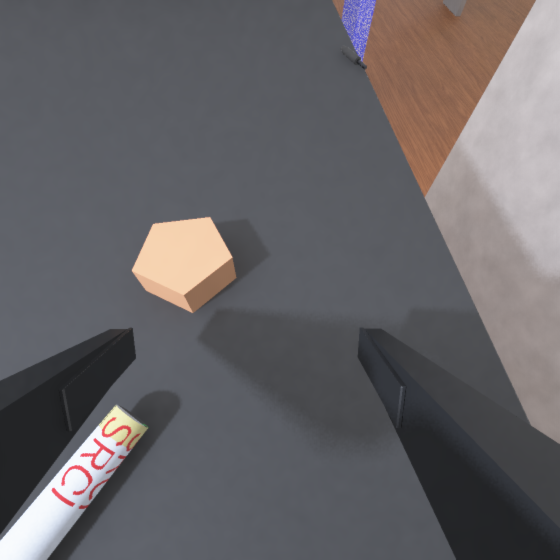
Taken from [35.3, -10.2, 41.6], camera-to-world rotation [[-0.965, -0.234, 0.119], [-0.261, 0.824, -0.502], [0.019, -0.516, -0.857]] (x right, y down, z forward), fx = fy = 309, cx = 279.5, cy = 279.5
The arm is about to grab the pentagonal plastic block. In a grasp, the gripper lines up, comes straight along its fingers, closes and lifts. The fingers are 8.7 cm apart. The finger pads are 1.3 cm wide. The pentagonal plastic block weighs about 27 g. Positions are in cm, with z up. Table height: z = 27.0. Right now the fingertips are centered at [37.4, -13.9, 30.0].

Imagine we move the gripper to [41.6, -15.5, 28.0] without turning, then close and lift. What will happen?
It slips out as the fingers close.

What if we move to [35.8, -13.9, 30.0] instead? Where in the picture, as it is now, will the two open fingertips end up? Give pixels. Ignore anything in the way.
[174, 354] and [400, 353]

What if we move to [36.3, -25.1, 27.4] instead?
[253, 198] and [388, 199]
